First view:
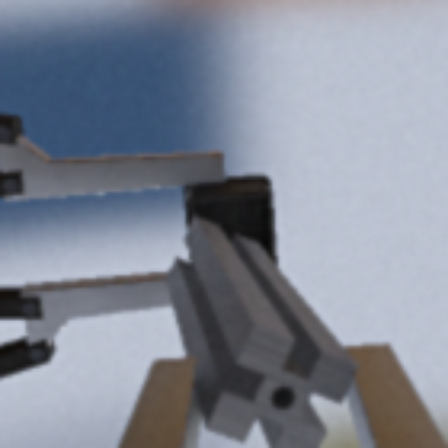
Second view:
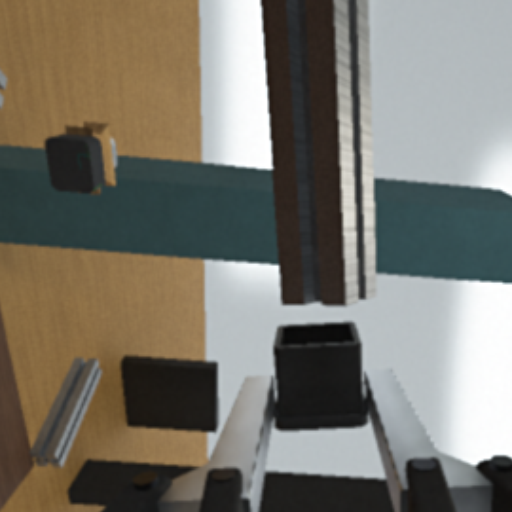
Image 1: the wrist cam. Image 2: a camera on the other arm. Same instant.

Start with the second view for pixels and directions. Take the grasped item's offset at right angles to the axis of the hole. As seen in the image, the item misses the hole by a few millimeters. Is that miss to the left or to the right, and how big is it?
To the right, 4 mm
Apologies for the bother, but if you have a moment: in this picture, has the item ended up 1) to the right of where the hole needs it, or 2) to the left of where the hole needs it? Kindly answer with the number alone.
1
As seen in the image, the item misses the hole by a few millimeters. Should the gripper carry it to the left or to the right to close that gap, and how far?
To the left, 4 mm
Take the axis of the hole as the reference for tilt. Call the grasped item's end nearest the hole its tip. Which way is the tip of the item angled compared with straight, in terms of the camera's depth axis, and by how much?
Toward the camera, 6°
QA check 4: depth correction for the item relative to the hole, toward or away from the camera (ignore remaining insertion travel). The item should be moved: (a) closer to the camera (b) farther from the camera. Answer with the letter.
b
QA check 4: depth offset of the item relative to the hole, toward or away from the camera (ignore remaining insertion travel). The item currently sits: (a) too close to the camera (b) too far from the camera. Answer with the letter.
a
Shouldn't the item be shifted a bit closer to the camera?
No
